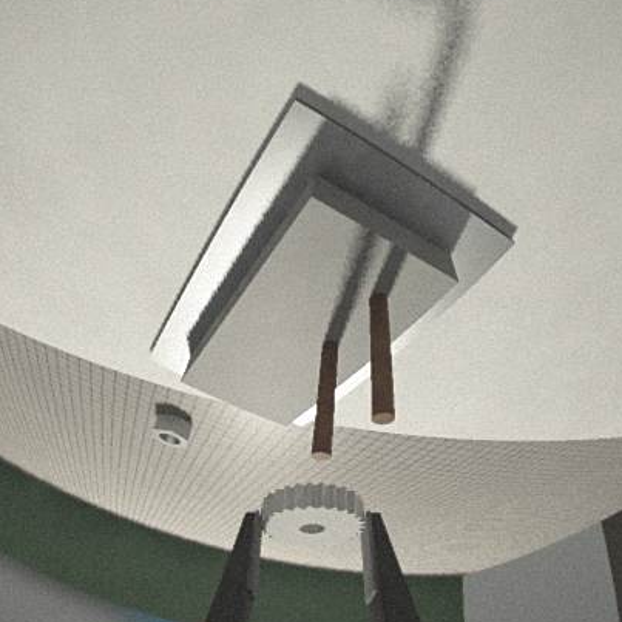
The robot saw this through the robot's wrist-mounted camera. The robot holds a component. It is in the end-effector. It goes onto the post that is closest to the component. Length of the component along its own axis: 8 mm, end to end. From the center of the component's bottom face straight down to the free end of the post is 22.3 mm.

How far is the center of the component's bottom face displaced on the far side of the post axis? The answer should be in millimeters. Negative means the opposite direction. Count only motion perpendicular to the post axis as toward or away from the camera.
-10.5

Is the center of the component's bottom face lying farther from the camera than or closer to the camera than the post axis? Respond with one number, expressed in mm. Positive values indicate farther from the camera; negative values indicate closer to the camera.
-10.5

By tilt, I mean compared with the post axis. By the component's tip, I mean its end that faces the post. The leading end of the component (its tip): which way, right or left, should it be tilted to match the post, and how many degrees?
Right, 5°

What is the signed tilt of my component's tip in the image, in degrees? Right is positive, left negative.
-5°

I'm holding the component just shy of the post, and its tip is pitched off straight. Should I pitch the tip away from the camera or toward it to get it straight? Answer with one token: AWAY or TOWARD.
TOWARD

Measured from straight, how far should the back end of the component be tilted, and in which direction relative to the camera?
10°, away from the camera

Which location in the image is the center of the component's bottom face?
(312, 506)

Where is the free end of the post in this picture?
(321, 456)

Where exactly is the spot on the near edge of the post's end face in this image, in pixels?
(321, 452)

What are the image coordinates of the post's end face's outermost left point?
(310, 455)

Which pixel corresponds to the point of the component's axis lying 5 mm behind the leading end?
(312, 520)

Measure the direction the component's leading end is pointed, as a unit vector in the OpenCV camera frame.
[0.02, -0.35, 0.93]

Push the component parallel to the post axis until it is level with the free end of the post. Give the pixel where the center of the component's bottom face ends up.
(318, 443)

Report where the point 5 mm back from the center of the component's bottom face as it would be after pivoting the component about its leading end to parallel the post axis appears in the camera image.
(310, 521)
